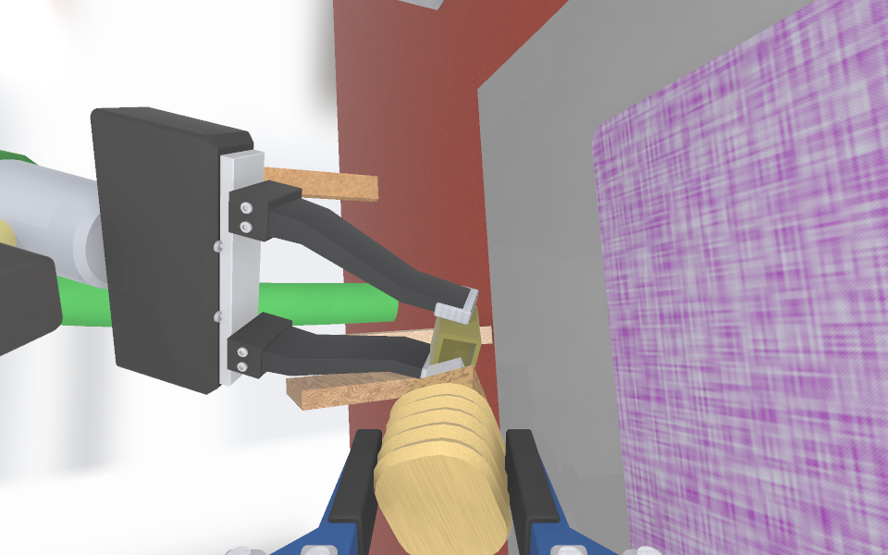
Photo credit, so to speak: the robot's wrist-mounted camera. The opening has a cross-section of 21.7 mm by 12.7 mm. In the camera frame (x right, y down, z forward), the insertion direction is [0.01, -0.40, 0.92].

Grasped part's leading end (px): [454, 384]
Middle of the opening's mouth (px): [454, 364]
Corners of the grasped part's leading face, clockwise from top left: [429, 365], [460, 357], [479, 402], [448, 410]
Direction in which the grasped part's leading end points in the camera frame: [0.08, -0.38, 0.92]
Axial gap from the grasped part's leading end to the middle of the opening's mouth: 12.4 mm
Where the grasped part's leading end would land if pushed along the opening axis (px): [454, 364]

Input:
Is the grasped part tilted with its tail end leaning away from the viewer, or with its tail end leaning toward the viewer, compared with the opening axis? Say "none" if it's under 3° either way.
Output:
none

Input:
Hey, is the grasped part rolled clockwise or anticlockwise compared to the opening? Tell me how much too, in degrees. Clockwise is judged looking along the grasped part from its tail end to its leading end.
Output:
31° anticlockwise

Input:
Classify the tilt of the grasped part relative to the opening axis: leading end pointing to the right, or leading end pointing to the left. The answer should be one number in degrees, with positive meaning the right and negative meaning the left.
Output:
+4

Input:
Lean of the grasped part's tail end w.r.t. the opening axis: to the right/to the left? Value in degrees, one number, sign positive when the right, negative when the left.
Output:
-4

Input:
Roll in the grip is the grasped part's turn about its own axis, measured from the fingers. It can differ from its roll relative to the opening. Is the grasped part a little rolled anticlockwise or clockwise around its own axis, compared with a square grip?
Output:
Anticlockwise

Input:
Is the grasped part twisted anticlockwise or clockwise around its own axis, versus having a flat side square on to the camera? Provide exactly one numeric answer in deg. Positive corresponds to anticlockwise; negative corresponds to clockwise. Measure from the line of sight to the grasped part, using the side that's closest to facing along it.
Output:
+25
